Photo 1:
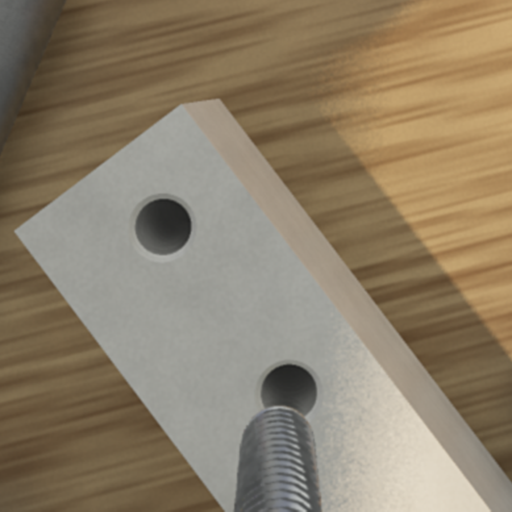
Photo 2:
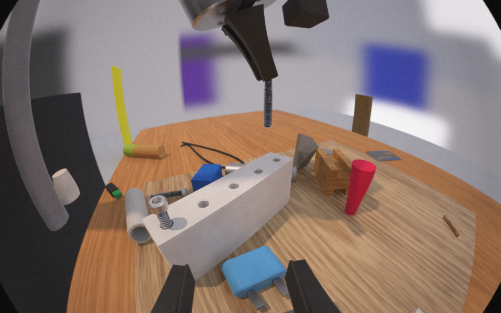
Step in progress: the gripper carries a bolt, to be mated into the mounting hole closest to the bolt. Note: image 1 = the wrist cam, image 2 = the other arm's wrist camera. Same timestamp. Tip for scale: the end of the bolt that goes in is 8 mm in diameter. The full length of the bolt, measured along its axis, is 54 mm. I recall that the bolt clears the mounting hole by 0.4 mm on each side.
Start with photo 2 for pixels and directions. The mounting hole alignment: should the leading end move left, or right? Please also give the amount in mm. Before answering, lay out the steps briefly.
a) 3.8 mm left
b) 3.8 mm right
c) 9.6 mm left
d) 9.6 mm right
Leading end at (267, 126), mounting hole at (257, 170)
Gap along the axis ≈ 43.1 mm
Pushed straight in, it lands at (267, 169)
Its miss has a component of 9.8 px right
Scale that way ≈ 1.02 px/mm
Offset = 9.8 / 1.02 = 9.6 mm
Answer: c
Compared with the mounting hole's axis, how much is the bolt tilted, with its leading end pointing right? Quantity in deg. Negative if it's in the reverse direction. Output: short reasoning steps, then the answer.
Leading end at (267, 126)
30 mm back along its center line: (268, 93)
If it were straight, that would be at (267, 92)
The difference has a component of 0.9 px right
At about 1.18 px/mm, that's 0.9 / 1.18 = 0.8 mm
Its rear end leans asin(0.8 / 30) = 2° that way, so its leading end points left
Answer: -2
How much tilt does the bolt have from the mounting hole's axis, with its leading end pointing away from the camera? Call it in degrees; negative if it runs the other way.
2
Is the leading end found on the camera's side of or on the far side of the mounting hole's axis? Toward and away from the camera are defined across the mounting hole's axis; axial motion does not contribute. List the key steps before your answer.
Photo 2: leading end at (267, 126), mounting hole at (257, 170)
Photo 1: leading end at (277, 441), mounting hole at (288, 394)
Let g be the gap along the axis, d the offset away from photo 2's camera, and s the offset to the right in photo 2
s ≈ 9.6 mm
In photo 2 it looks 39.1 mm out along the axis: 0.88 g + 0.48 d - 0.02 s = 39.1
In photo 1 it looks -0.9 mm across the axis (right is positive): -0.98 d + 0.21 s = -0.9
Solving: g = 43.0 mm, d = 3.0 mm
Answer: Far side
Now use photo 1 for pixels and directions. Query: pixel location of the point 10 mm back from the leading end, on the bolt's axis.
(277, 482)
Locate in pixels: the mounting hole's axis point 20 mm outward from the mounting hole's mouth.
(285, 448)
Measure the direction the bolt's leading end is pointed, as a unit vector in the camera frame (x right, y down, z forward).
[-0.07, 0.07, 0.99]
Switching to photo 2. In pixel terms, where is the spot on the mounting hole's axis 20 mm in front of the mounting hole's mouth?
(257, 151)
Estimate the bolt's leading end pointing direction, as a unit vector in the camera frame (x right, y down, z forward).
[0.01, 0.90, 0.43]
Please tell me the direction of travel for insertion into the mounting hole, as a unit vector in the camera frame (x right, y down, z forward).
[0.03, 0.91, 0.41]
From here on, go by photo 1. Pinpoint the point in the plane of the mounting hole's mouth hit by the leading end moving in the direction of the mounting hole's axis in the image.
(286, 329)
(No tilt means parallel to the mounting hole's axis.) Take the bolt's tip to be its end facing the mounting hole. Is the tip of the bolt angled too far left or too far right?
Too far left
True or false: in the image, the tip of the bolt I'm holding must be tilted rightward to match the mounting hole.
True
